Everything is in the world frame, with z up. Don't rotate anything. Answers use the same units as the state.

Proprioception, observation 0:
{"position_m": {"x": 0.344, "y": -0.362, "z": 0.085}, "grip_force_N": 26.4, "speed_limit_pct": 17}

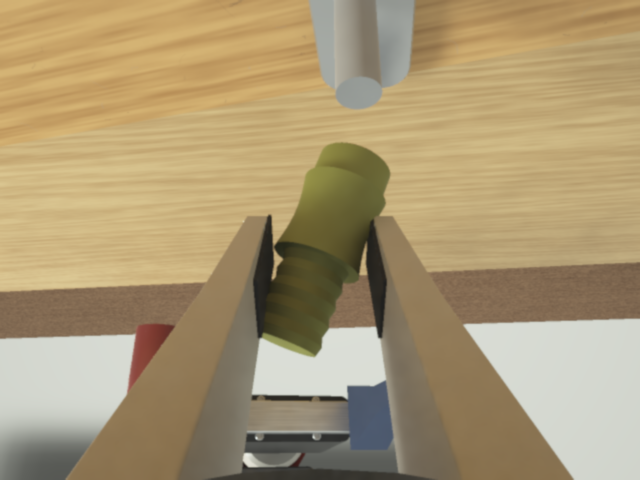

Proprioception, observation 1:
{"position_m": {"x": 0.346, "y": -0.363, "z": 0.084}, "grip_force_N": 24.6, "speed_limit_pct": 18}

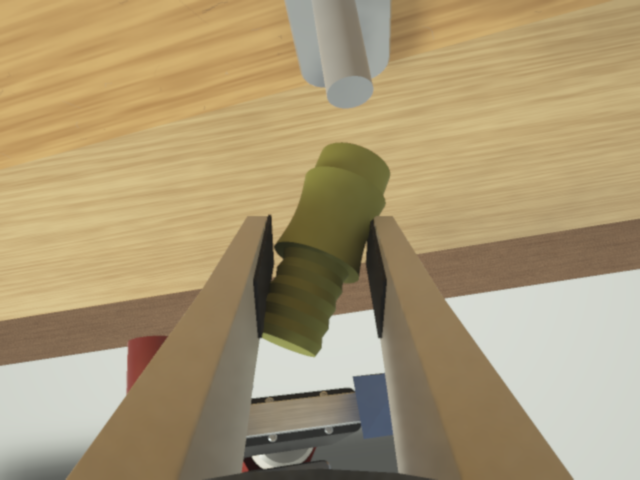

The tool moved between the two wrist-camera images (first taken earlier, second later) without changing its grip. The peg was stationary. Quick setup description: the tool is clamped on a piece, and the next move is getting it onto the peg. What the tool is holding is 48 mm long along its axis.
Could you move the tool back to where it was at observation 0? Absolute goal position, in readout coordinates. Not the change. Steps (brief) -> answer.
Now at {"x": 0.346, "y": -0.363, "z": 0.084}
Move by {"x": -0.002, "y": 0.001, "z": 0.001}
x: 0.346 - 0.002 = 0.344
y: -0.363 + 0.001 = -0.362
z: 0.084 + 0.001 = 0.085
Answer: {"x": 0.344, "y": -0.362, "z": 0.085}
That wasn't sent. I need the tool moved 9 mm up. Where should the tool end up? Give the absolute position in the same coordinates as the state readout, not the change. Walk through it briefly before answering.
Now at {"x": 0.346, "y": -0.363, "z": 0.084}
Move by {"x": 0.000, "y": 0.000, "z": 0.009}
x: 0.346 + 0.000 = 0.346
y: -0.363 + 0.000 = -0.363
z: 0.084 + 0.009 = 0.093
Answer: {"x": 0.346, "y": -0.363, "z": 0.093}
